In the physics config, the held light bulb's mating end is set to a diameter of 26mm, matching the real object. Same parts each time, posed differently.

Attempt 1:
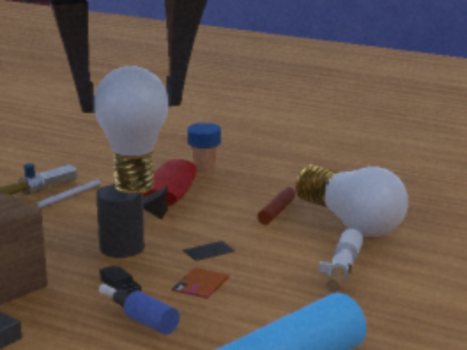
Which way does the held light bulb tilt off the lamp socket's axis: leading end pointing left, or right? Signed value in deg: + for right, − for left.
0.0
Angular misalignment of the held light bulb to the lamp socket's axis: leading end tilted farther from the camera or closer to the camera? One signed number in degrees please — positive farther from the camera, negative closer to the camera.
0.0
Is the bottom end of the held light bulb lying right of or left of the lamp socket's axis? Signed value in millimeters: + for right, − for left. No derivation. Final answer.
9.8

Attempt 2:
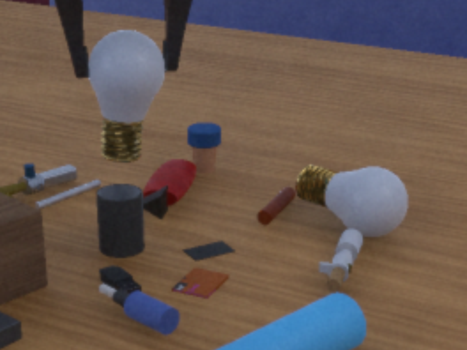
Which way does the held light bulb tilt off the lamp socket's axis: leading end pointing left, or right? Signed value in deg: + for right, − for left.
-6.2
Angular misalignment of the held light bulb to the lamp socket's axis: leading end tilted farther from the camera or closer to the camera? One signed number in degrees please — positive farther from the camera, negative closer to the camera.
-1.6
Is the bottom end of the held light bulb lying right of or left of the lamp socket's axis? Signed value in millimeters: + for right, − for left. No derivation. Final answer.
1.7

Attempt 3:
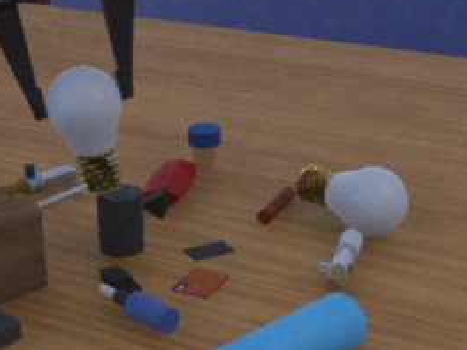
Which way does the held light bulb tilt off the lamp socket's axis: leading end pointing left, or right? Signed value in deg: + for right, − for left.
10.0
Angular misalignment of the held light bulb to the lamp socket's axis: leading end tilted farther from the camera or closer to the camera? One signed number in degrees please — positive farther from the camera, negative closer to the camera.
-6.3
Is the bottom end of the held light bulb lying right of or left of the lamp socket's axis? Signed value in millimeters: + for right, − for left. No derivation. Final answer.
-10.0

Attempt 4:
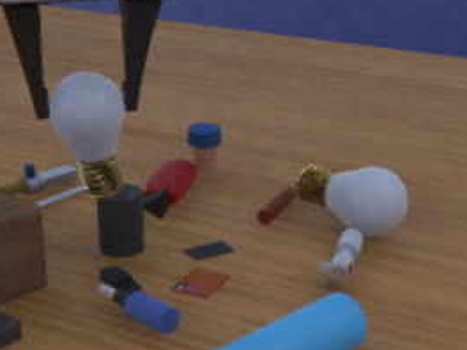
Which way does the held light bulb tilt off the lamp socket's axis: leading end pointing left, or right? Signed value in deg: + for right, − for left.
8.9
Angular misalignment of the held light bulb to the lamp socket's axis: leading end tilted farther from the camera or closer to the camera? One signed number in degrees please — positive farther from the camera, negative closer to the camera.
1.8
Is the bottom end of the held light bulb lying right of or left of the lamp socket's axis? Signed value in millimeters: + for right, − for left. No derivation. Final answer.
-9.3

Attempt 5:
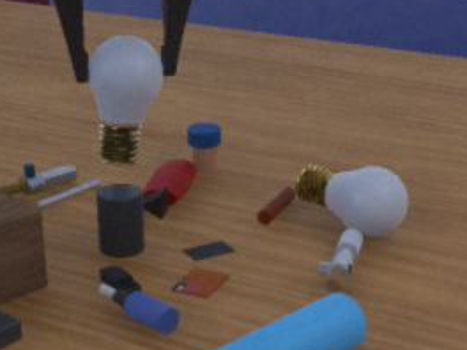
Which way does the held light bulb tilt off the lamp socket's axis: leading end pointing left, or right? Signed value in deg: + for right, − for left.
-8.2
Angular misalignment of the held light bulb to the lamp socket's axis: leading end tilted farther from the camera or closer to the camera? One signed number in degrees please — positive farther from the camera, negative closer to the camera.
-8.2
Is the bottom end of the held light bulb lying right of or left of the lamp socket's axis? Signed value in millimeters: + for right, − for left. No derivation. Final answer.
-0.6

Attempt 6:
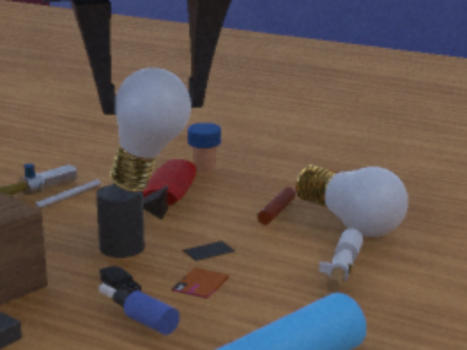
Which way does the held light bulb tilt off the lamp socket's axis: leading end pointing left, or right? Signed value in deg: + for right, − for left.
-18.2
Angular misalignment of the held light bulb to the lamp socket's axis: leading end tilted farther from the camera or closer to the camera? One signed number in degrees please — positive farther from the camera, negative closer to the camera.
9.1
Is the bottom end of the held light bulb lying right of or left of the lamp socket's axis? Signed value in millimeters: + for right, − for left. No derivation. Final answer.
5.7

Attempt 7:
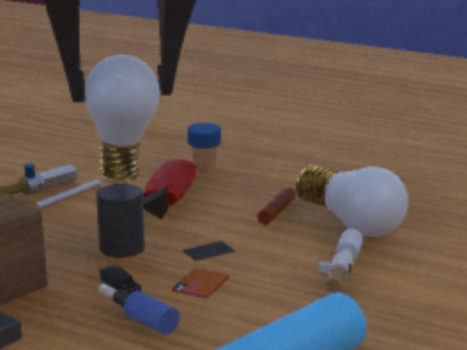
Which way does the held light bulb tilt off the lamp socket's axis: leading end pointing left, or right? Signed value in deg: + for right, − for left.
-4.4
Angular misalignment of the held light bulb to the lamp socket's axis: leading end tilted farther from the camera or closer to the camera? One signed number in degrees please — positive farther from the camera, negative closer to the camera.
2.8
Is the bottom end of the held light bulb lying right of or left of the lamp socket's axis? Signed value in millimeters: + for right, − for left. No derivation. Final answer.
0.2

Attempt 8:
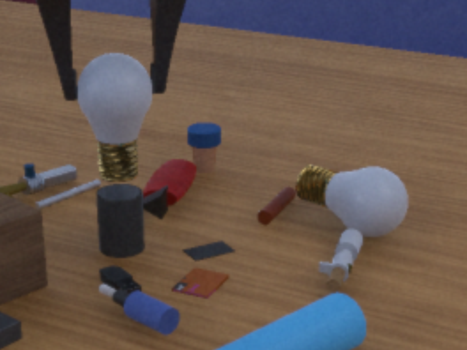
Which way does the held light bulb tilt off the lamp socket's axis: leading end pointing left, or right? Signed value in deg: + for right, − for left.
0.0
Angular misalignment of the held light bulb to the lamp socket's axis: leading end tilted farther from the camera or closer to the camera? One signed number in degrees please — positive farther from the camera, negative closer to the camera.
0.0
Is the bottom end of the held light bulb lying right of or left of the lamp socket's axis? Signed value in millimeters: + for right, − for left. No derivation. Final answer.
0.0
